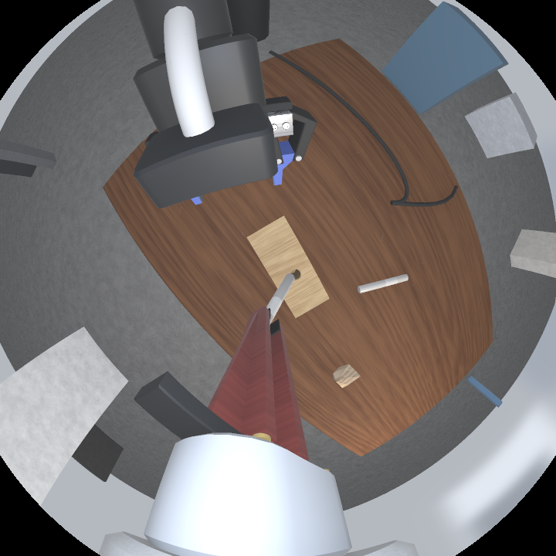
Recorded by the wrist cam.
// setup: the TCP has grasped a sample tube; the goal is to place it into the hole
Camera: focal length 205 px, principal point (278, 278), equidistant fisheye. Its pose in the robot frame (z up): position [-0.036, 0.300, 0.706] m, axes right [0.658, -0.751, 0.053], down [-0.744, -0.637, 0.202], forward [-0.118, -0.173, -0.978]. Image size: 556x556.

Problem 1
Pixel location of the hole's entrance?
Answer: (295, 274)

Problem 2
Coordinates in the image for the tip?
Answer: (290, 277)

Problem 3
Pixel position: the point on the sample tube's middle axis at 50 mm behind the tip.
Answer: (273, 306)

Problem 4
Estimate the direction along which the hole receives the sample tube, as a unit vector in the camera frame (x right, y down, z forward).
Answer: [-0.05, -0.20, 0.98]

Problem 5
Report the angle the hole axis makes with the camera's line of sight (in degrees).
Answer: 13 degrees

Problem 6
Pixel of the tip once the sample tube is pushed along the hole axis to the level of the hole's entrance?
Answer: (290, 276)

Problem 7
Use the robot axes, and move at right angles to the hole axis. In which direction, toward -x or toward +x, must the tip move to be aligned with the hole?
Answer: +x

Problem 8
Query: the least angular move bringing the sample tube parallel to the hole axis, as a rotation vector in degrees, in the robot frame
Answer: [4, 32, 0]

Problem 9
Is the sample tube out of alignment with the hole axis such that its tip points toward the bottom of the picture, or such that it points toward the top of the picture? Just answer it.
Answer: up

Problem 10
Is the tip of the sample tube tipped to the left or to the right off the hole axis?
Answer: right

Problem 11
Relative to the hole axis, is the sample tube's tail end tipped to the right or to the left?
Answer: left

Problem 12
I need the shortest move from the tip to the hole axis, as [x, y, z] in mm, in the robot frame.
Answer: [5.6, -3.3, 0.0]
